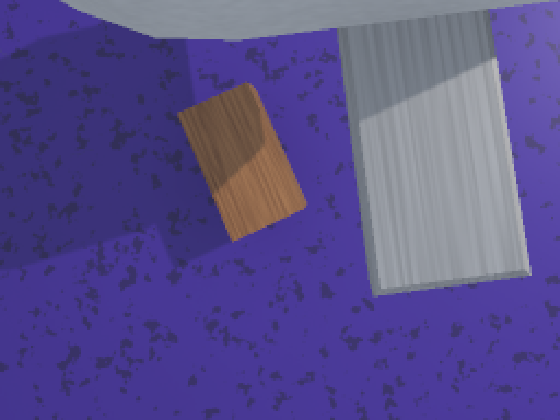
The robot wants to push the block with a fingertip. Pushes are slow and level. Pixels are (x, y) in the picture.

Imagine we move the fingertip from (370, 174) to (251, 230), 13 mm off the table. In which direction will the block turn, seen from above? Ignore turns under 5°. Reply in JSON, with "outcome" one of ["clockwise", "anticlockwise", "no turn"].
{"outcome": "clockwise"}

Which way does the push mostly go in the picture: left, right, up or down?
left
